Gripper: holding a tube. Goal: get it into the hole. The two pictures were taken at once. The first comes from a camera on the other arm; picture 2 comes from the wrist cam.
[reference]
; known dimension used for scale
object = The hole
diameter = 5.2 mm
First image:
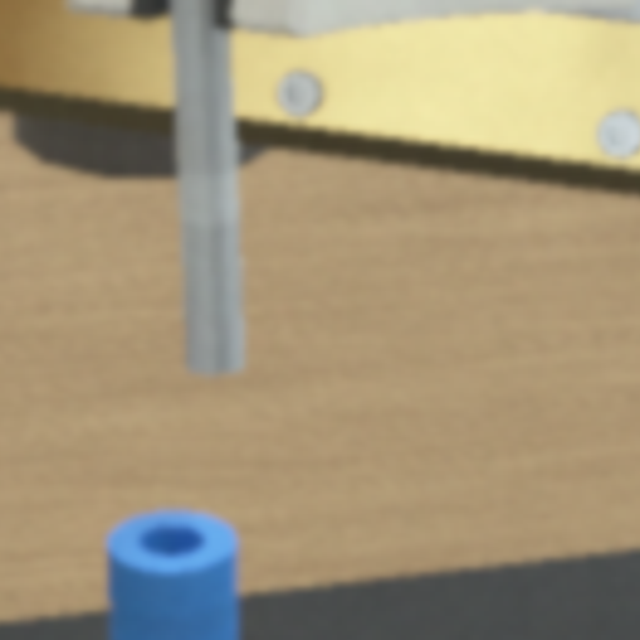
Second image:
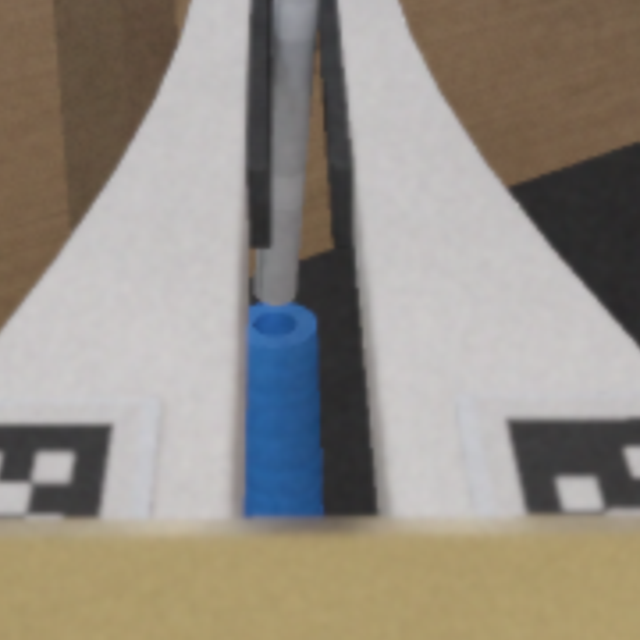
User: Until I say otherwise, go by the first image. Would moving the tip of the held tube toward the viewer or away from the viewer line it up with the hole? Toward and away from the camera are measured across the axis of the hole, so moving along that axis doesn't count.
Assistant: toward
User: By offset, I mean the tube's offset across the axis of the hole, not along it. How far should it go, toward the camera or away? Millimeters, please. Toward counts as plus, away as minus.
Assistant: +10 mm
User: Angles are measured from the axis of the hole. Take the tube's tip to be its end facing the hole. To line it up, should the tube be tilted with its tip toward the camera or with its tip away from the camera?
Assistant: Tilt it 10° with its tip away from the camera.
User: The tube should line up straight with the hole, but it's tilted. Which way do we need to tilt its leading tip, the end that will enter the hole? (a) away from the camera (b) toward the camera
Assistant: a
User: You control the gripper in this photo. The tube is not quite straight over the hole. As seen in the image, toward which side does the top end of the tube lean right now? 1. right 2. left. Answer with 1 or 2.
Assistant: 2
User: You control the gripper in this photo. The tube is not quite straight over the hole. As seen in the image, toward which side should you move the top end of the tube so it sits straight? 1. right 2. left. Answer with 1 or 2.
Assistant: 1
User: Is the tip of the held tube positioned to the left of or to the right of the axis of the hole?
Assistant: right
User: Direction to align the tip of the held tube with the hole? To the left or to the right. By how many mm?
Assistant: 4 mm left
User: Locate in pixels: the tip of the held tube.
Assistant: (215,367)
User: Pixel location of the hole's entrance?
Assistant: (171,540)
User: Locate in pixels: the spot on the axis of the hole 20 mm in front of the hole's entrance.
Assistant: (169,303)
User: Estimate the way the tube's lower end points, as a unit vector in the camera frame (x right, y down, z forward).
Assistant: [0.03, 0.98, 0.22]
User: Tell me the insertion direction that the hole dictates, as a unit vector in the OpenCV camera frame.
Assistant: [-0.02, 0.93, 0.38]
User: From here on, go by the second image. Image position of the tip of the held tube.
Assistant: (274,291)
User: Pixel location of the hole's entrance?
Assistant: (275,324)
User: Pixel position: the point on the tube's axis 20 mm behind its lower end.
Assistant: (286,131)
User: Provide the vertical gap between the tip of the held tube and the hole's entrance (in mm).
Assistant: 10
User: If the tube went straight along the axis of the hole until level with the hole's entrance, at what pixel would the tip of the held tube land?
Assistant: (278,376)
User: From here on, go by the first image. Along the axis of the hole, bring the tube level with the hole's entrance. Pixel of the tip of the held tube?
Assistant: (216,483)
